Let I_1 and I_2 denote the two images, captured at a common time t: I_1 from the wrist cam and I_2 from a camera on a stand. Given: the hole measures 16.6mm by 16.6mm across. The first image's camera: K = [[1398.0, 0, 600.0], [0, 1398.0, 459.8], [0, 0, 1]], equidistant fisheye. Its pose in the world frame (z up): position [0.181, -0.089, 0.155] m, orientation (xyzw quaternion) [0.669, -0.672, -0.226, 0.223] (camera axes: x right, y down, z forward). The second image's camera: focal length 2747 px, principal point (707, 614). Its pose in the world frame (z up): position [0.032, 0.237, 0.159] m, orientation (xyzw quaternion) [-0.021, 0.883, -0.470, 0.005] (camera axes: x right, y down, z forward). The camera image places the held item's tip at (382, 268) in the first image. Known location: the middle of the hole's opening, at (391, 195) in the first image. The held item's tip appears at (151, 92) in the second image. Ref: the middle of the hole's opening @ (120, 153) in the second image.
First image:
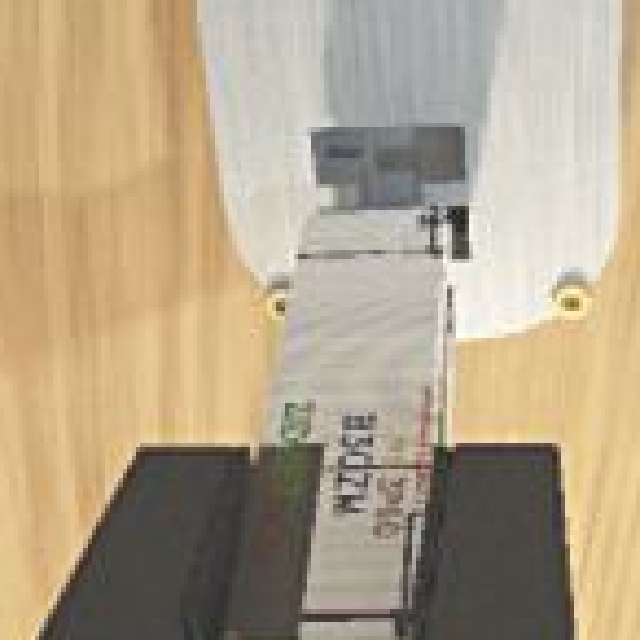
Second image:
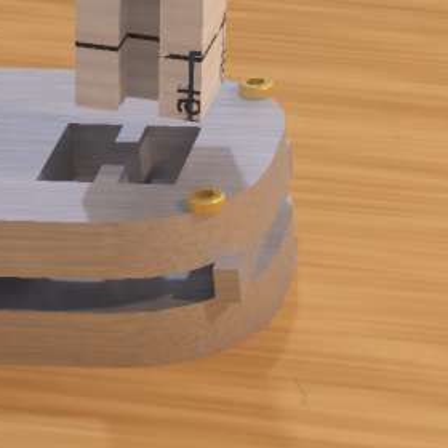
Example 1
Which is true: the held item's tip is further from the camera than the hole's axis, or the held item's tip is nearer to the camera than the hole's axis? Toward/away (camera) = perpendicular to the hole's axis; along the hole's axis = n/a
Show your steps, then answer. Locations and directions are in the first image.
The first image: tip at (382, 268), hole at (391, 195)
The second image: tip at (151, 92), hole at (120, 153)
Let g be the gap along the axis, d the offset away from the first image's camera, and s the offset to the right in the first image
s ≈ 1.3 mm
In the first image it looks 7.6 mm out along the axis: 0.46 g + 0.89 d - 0.01 s = 7.6
In the second image it looks 6.8 mm out along the axis: 0.91 g - 0.23 d + 0.34 s = 6.8
Solving: g = 8.1 mm, d = 4.4 mm
So: Further
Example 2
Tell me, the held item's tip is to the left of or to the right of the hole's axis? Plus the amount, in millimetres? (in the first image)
Right, 1.3 mm
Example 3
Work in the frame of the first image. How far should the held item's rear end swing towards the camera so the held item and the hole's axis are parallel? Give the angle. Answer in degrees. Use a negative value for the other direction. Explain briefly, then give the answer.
If it were straight, the held item would be seen about 30° from end-on
It's seen about 36° from end-on
Its rear end leans 36 - 30 = 6° further from the camera, so its tip points nearer to the camera
So: 6
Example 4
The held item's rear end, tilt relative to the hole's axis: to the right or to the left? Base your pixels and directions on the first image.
Right
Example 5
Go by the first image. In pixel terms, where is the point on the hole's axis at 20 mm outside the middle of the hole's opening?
(364, 287)
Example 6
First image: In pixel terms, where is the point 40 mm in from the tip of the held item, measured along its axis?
(349, 544)
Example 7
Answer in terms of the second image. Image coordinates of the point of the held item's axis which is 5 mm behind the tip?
(151, 52)
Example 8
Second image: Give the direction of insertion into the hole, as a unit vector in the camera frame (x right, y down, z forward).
[-0.01, 0.83, 0.56]
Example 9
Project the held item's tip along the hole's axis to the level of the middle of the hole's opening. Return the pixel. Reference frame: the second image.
(157, 155)
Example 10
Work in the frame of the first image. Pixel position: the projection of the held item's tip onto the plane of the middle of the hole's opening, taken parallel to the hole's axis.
(392, 233)
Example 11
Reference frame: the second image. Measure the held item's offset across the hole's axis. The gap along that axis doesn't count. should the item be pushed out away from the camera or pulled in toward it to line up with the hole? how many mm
pushed out away from the camera, 1.4 mm
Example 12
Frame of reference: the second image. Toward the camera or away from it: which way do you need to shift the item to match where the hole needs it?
Away
